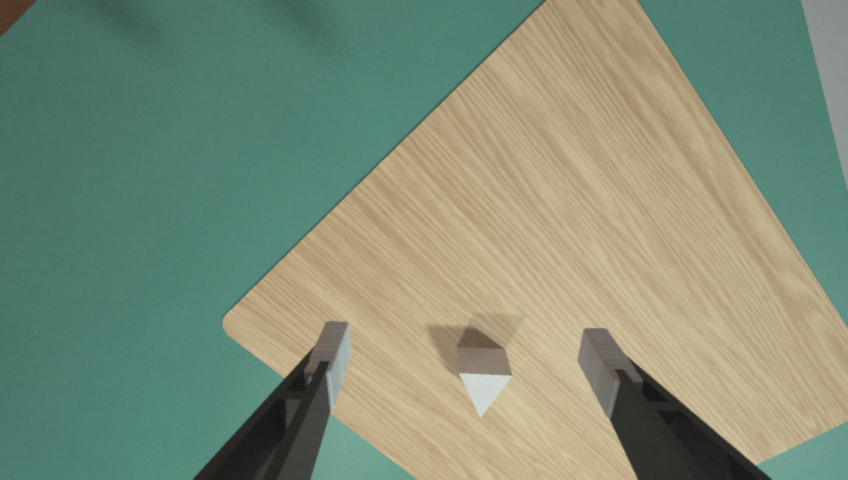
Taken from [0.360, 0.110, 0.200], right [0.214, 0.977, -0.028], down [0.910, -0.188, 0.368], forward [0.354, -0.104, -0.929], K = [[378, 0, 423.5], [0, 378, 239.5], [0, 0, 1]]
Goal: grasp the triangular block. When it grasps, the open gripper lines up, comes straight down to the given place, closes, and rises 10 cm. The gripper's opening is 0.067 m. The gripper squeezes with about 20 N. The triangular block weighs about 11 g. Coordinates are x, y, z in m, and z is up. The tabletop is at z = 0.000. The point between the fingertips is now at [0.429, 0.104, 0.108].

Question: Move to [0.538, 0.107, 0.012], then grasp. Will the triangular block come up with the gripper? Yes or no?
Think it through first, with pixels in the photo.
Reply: Open fingertips: [434, 387] and [541, 390]
Their height above the table: 0.012 m
Way in: clear.
The fingers overlap it by 0.013 m from their tips.
Width at the pads: 0.013 m
Once gripped, the pads press on it about 25° from head-on.
Weight: about 11 g
Center of mass: [481, 375], 0.011 m horizontally from the middle of where it's gripped
The pads can hold that.
Answer: Yes
